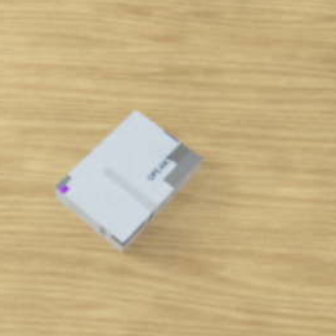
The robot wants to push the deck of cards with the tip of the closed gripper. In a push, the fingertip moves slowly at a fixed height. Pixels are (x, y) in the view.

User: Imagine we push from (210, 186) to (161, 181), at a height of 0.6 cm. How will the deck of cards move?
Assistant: It slides, and turns counterclockwise by about 15° (seen from above).
